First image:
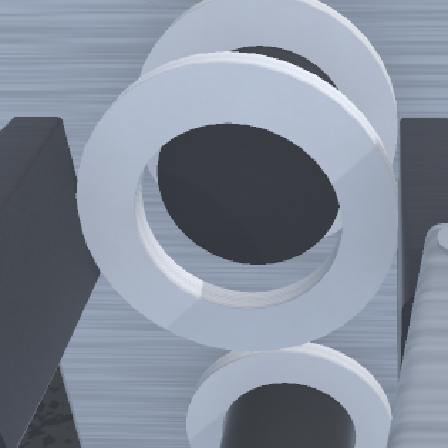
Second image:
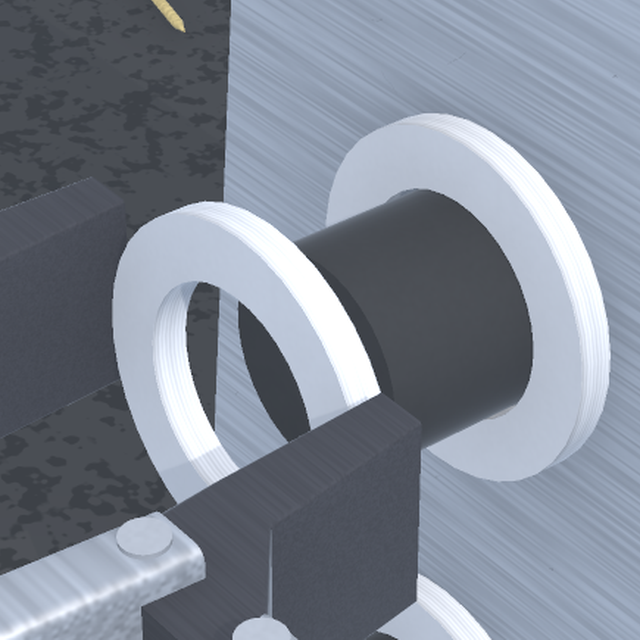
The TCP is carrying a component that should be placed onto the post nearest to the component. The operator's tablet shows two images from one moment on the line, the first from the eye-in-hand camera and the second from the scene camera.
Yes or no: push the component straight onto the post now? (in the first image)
Yes. It's lined up and straight, so slide it straight on.
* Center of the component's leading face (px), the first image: (243, 207)
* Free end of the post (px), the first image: (250, 184)
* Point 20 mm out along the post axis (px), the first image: (225, 265)
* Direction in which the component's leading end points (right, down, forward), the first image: [0.03, -0.59, 0.81]
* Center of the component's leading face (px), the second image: (264, 388)
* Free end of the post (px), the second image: (314, 365)
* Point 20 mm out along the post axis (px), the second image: (147, 441)
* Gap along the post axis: 6.2 mm
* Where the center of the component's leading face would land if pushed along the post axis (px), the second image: (314, 365)
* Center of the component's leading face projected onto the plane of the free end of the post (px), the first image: (250, 184)
